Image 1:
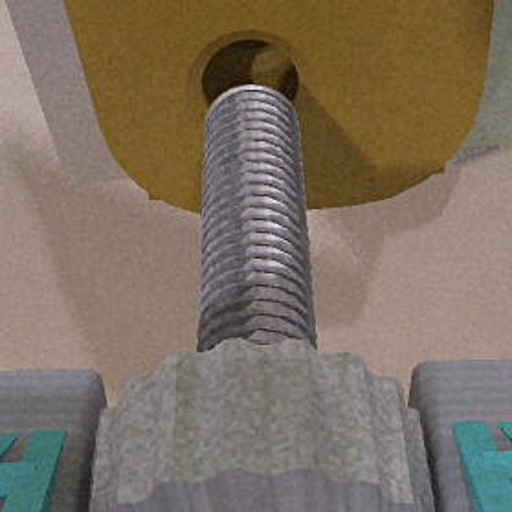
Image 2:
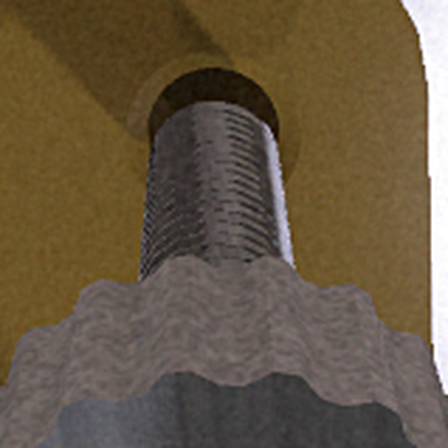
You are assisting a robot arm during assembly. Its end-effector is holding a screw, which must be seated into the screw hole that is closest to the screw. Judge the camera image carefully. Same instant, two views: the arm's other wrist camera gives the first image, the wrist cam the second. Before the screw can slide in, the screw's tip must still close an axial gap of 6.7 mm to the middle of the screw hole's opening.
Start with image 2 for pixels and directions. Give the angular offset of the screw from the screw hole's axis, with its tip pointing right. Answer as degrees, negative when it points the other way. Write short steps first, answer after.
Tip at [213, 162]
30 mm back along its center line: [217, 321]
If it were straight, that would be at [217, 320]
The difference has a component of 0.0 px left
At about 14.1 px/mm, that's 0.0 / 14.1 = 0.0 mm
Its back end leans asin(0.0 / 30) = 0° that way
=> 0

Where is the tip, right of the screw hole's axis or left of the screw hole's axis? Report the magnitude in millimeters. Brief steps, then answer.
Tip at [213, 162], screw hole at [213, 139]
Gap along the axis ≈ 6.7 mm
Pushed straight in, it lands at [212, 136]
Its miss has a component of 0.5 px left
Scale that way ≈ 10.59 px/mm
Offset = 0.5 / 10.59 = 0.0 mm
=> 0.0 mm

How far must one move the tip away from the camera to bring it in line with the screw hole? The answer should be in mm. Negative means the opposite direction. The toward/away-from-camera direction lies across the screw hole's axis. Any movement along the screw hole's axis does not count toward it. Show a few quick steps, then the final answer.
Image 2: tip at [213, 162], screw hole at [213, 139]
Image 1: tip at [251, 126], screw hole at [250, 93]
Let g be the gap along the axis, d the offset away from image 2's camera, and s the offset to the right in image 2
s ≈ 0.0 mm
In image 2 it looks 2.0 mm out along the axis: 0.35 g + 0.94 d = 2.0
In image 1 it looks 3.7 mm out along the axis: 0.52 g - 0.85 d = 3.7
Solving: g = 6.6 mm, d = -0.3 mm
=> 0.3
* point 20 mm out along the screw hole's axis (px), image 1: [252, 192]
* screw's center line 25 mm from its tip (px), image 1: [255, 263]
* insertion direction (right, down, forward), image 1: [-0.02, -0.81, 0.59]
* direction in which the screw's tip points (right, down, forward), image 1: [-0.02, -0.81, 0.59]
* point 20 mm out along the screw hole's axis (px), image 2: [215, 226]
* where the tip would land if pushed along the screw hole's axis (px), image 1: [251, 95]
